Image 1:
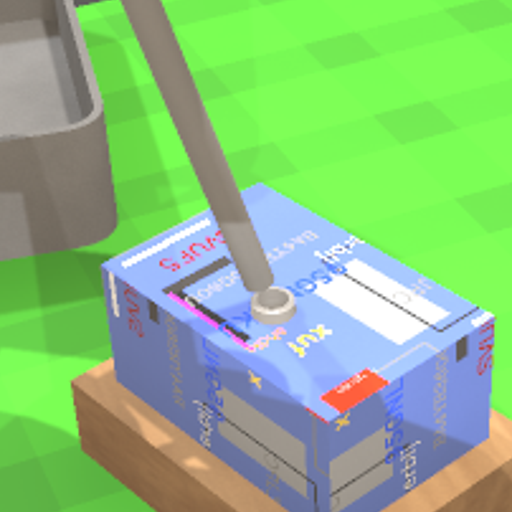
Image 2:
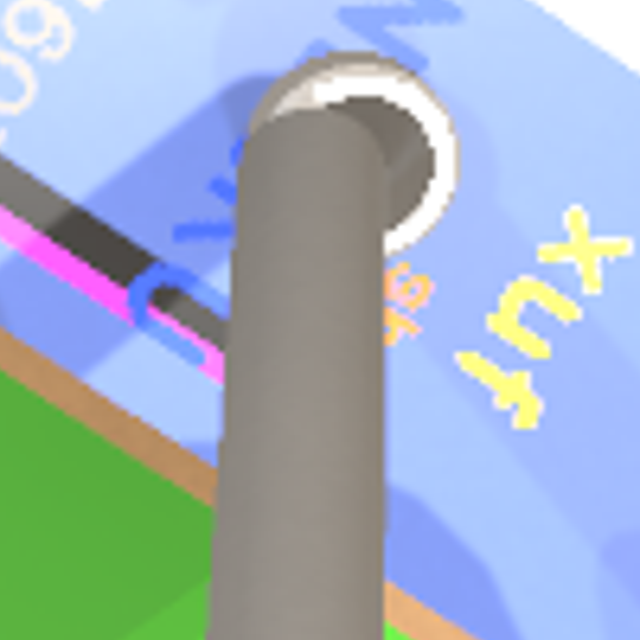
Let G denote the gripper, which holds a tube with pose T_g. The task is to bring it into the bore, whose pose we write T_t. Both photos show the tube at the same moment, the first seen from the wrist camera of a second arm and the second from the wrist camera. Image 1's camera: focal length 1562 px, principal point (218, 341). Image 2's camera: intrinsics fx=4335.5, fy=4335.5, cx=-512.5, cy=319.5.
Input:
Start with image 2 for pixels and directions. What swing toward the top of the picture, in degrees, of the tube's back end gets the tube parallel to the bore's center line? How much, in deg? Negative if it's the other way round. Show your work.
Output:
Tip at (311, 173)
30 mm back along its center line: (298, 553)
If it were straight, that would be at (467, 383)
The difference has a component of 181.9 px toward the bottom of the picture
At about 26.91 px/mm, that's 181.9 / 26.91 = 6.8 mm
Its back end leans asin(6.8 / 30) = 13° that way, so its tip points toward the top of the picture
So: 13
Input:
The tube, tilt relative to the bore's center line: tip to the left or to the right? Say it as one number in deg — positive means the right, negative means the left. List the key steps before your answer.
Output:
Tip at (311, 173)
30 mm back along its center line: (298, 553)
If it were straight, that would be at (467, 383)
The difference has a component of 151.4 px to the left
At about 28.23 px/mm, that's 151.4 / 28.23 = 5.4 mm
Its back end leans asin(5.4 / 30) = 10° that way, so its tip points to the right
So: 10
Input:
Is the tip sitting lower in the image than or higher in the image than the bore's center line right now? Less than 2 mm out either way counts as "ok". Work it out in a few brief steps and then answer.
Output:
Tip at (311, 173), bore at (360, 167)
Gap along the axis ≈ 3.4 mm
Pushed straight in, it lands at (297, 154)
Its miss has a component of 13.4 px toward the top of the picture
Scale that way ≈ 22.9 px/mm
Offset = 13.4 / 22.9 = 0.6 mm
So: ok
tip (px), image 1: (259, 281)
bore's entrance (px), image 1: (272, 298)
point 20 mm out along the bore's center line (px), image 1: (267, 212)
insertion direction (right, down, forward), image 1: [0.07, 0.79, 0.62]
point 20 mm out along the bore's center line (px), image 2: (461, 295)
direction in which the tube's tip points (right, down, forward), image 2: [0.18, -0.48, 0.86]
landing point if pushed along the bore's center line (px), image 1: (260, 295)
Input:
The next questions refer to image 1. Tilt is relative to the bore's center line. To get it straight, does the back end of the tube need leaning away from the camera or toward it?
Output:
Away from the camera
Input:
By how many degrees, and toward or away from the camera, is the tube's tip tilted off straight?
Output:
10 degrees, away from the camera.
